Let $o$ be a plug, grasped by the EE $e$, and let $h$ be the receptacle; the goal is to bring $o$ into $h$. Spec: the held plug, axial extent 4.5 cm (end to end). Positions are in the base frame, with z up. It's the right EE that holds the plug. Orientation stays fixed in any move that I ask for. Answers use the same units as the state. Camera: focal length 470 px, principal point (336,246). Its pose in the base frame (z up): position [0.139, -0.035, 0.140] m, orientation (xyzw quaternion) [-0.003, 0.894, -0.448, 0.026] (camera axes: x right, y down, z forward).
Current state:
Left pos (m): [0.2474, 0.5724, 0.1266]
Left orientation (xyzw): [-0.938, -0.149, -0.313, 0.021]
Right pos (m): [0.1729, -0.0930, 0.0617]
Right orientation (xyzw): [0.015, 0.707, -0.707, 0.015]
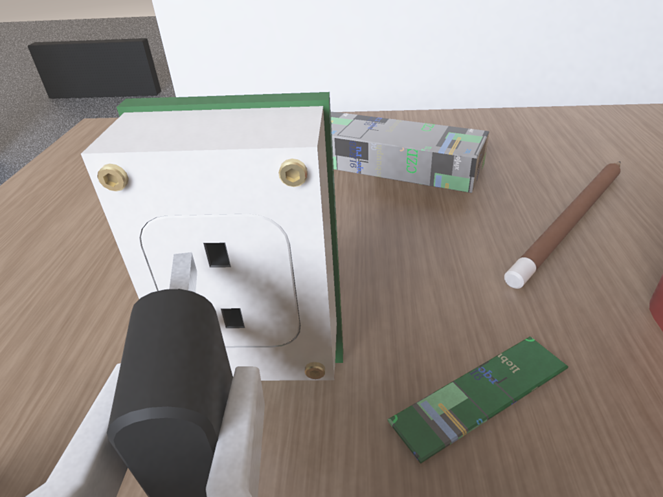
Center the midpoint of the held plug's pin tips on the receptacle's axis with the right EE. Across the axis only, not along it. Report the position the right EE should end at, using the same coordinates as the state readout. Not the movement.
[0.1673, -0.0930, 0.0580]
